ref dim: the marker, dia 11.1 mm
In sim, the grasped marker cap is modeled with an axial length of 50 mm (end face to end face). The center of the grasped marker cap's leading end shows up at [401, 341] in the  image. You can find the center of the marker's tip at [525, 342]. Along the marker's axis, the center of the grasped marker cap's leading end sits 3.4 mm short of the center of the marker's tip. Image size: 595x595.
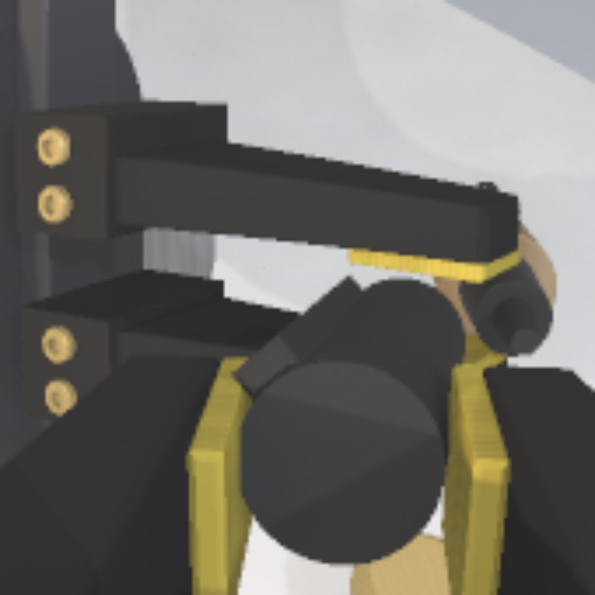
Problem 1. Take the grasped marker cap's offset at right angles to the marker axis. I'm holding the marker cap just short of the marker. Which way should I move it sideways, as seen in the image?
Right.

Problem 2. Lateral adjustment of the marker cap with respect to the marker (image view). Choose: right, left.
Right

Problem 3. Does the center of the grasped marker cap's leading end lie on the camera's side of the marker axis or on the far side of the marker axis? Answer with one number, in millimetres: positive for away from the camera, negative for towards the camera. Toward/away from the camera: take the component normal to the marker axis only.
-6

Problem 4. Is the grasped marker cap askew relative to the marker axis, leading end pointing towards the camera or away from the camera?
Away

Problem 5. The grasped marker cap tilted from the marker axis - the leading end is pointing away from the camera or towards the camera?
Away

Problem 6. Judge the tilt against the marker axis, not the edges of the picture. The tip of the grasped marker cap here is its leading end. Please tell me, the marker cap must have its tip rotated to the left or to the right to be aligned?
To the left.

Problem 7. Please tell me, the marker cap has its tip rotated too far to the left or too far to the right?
Too far to the right.
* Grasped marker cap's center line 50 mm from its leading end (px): [339, 464]
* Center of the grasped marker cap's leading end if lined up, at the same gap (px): [530, 350]
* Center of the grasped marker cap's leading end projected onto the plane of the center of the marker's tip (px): [400, 333]
